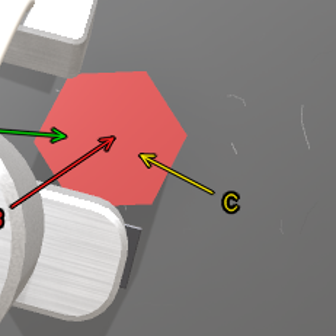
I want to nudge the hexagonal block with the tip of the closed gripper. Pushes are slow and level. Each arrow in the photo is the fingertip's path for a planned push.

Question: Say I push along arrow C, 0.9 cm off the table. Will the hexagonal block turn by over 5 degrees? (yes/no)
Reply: no
